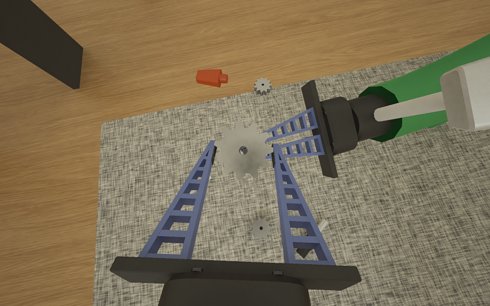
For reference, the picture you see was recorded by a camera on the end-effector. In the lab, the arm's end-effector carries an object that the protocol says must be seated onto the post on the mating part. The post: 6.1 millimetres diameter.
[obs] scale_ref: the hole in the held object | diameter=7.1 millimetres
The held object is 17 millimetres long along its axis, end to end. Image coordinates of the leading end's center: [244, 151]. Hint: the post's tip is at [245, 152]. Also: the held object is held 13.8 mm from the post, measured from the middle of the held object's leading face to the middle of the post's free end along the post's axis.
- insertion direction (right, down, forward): [-0.02, -0.06, 1.00]
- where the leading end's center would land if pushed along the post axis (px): [244, 150]

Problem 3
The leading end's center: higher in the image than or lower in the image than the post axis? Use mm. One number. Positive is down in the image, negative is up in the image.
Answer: -1.3

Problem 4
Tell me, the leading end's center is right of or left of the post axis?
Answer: left

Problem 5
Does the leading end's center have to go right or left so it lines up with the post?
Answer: right

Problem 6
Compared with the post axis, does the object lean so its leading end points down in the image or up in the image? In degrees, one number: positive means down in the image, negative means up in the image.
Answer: +5

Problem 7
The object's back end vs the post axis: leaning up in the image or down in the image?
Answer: up
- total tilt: 6°
